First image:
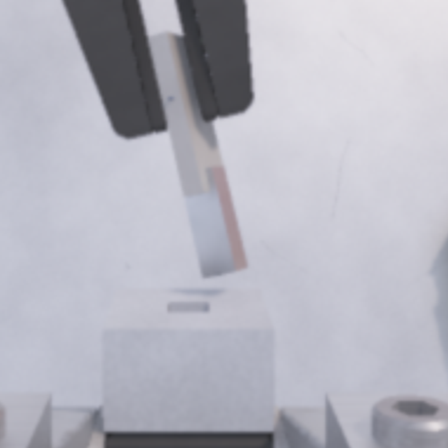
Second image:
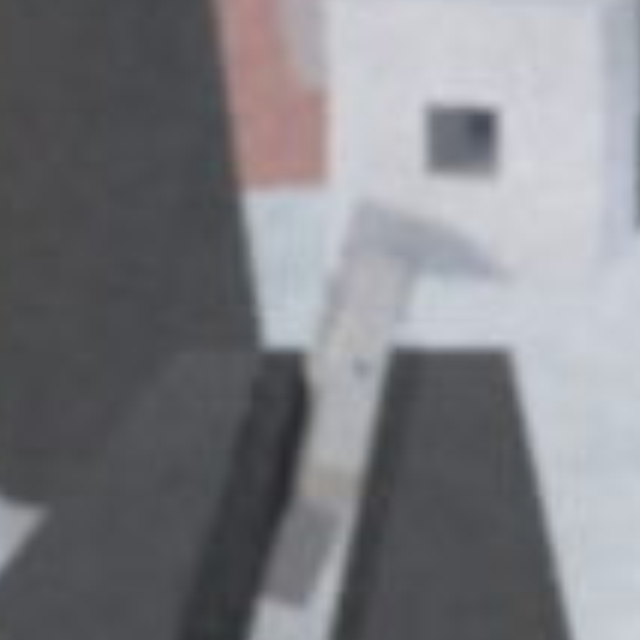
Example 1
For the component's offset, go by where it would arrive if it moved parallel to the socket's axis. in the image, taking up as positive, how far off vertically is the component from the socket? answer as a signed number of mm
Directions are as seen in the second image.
-6.0 mm
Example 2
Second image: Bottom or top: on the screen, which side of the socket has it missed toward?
bottom
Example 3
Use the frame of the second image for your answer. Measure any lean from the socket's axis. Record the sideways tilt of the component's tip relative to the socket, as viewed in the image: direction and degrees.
Left, 13°
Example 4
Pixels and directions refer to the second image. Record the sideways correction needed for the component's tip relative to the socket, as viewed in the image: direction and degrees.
Right, 13°
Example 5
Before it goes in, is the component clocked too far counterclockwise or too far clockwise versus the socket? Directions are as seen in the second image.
clockwise
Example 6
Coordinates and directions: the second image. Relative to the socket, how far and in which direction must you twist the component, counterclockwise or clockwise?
Twist it 23° counterclockwise.
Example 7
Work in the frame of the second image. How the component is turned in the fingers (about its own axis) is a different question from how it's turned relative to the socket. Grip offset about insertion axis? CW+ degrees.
+23°
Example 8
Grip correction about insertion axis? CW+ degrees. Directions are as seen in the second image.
-23°
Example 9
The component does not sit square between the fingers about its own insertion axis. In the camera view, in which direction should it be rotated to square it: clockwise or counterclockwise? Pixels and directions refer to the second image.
Counterclockwise
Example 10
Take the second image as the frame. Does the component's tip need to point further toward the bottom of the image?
Yes
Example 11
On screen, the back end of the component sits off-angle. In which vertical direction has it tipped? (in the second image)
Down
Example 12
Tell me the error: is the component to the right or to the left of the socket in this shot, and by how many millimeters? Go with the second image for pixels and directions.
To the left, 4.8 millimeters
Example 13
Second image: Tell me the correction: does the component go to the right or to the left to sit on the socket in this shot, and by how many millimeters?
To the right, 4.8 millimeters
